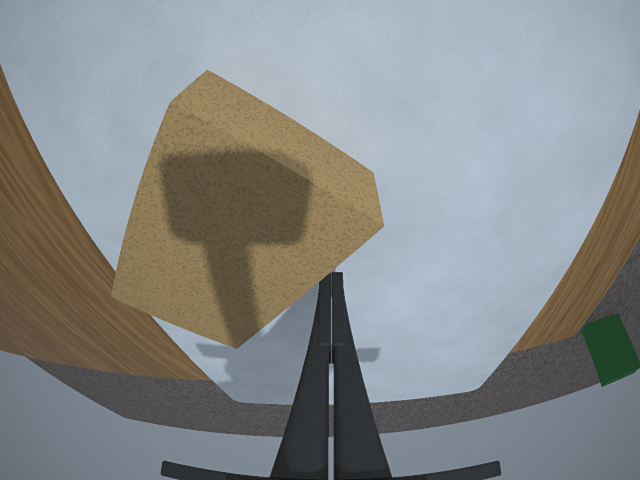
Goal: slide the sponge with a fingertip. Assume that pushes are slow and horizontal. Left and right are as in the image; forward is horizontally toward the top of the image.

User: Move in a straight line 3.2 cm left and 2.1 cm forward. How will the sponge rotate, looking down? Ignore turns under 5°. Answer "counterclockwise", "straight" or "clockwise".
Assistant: straight

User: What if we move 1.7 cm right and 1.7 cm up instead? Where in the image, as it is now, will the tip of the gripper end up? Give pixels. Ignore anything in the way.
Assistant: [368, 315]

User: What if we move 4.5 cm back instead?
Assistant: [329, 330]

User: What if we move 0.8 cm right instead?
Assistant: [347, 284]

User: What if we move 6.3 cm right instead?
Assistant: [455, 283]
